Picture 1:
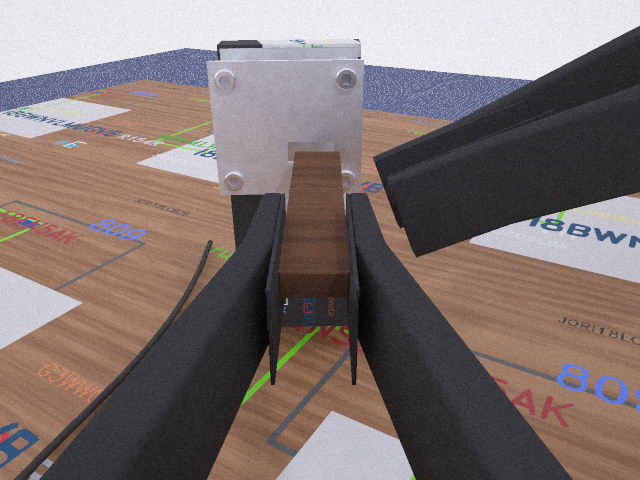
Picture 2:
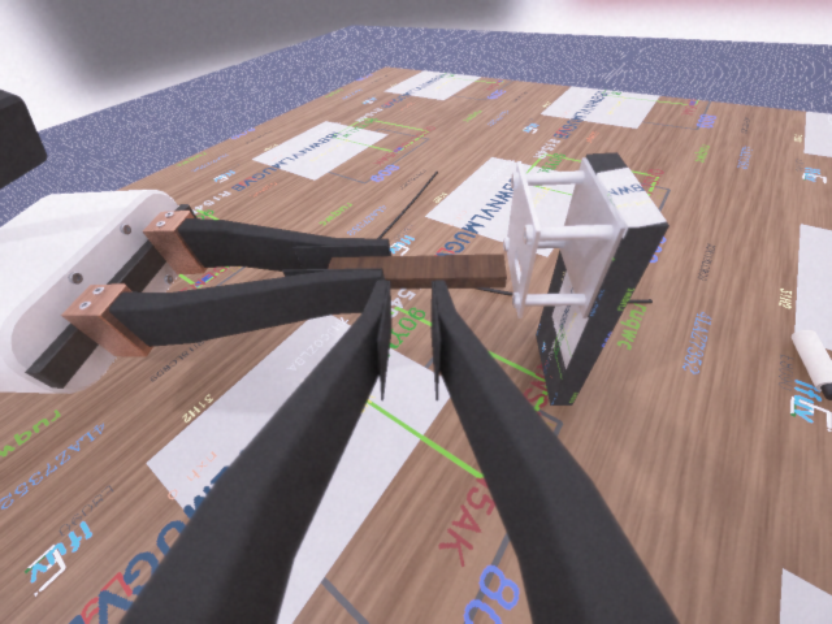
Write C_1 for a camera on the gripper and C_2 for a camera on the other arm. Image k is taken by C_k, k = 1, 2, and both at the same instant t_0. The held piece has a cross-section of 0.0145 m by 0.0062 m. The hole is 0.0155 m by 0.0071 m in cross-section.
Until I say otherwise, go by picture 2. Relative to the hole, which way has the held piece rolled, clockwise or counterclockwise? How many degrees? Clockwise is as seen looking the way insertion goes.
1 degree clockwise
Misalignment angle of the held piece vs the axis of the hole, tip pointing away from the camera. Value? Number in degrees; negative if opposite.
-1
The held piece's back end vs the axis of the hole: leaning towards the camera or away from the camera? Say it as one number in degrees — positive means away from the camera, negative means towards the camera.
+1
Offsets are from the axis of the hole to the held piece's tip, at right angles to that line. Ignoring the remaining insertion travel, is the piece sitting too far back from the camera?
No.
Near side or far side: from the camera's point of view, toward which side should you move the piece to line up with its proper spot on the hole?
Far side
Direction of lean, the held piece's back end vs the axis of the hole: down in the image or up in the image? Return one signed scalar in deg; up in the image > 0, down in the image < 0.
0
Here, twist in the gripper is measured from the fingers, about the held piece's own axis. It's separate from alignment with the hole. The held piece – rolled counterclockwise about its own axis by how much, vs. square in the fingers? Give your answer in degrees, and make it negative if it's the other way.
0
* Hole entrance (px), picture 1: (310, 152)
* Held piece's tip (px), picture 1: (317, 160)
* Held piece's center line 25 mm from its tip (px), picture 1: (316, 189)
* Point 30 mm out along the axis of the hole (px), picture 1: (310, 184)
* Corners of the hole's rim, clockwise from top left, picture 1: (287, 142), (333, 141), (333, 161), (288, 162)
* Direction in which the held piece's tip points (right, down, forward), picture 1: [0.00, -0.46, 0.89]
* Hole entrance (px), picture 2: (517, 265)
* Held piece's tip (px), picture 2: (504, 270)
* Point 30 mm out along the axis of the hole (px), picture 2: (446, 266)
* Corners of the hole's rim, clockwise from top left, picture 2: (516, 246), (521, 270), (518, 283), (514, 259)
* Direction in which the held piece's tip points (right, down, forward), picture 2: [0.99, 0.00, -0.12]
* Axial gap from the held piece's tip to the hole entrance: 5.5 mm
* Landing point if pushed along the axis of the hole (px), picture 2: (517, 270)
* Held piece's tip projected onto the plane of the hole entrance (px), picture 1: (317, 155)
